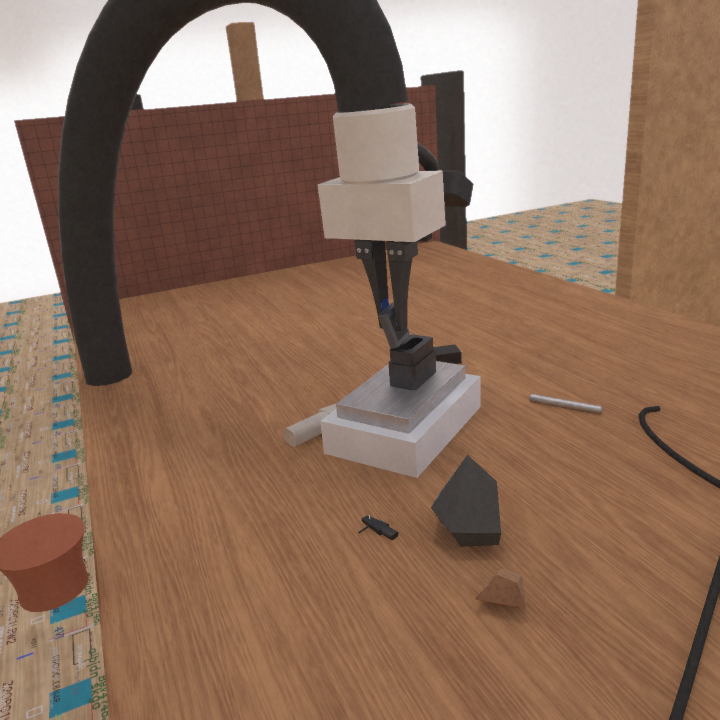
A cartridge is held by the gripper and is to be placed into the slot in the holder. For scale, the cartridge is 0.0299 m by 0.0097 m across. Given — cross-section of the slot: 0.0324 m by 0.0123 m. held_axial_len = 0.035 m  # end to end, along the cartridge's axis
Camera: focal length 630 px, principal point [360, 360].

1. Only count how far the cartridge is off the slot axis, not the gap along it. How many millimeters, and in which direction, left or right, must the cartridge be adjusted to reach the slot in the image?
10 mm, right
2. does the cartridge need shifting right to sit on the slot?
yes
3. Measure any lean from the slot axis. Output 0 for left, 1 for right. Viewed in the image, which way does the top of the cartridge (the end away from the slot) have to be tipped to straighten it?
1
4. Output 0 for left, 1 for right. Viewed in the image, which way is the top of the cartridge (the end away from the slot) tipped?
0
